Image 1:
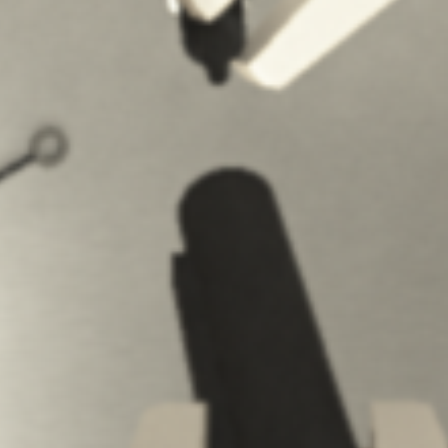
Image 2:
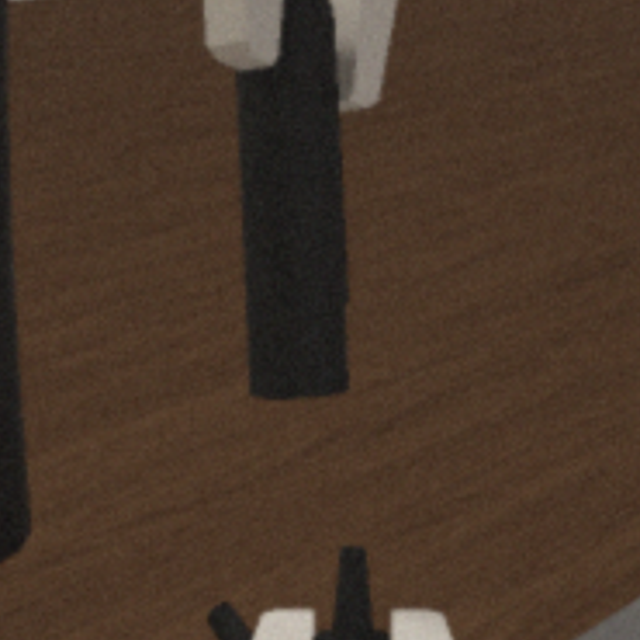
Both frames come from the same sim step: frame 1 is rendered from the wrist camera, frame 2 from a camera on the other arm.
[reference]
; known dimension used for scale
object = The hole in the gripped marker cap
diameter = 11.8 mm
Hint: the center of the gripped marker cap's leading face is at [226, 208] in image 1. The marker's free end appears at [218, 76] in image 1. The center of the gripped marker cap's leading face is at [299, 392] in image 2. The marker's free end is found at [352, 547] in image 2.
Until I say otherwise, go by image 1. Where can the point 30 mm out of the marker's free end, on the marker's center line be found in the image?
[232, 195]
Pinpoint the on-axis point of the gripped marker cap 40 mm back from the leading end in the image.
[283, 418]
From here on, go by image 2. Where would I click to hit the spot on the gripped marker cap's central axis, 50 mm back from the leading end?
[282, 37]
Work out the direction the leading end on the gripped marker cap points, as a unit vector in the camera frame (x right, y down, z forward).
[0.05, 1.00, -0.08]
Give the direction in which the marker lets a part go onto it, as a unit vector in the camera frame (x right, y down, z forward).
[0.00, 0.99, -0.16]
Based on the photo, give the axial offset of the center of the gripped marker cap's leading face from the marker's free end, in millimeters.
20 mm
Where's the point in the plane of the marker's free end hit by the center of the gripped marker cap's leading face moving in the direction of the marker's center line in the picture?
[298, 541]
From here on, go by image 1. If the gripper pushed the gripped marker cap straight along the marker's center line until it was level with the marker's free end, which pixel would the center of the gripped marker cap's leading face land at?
[217, 129]
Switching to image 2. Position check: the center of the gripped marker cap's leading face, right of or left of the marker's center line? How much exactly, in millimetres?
Left, 7 mm
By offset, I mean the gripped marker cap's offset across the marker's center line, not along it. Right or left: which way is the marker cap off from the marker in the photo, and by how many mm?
Left, 7 mm
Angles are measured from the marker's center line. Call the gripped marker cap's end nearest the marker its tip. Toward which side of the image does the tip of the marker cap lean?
Right
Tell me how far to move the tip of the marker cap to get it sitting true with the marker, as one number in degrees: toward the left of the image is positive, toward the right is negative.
3°
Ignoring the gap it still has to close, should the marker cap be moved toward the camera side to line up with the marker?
Yes
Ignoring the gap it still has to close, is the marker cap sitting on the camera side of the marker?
No
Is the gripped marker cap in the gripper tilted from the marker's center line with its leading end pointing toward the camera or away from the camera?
Away
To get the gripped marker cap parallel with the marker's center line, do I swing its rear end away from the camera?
Yes
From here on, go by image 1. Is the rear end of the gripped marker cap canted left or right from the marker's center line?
Right
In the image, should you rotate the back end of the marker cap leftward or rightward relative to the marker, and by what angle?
Leftward, 5°
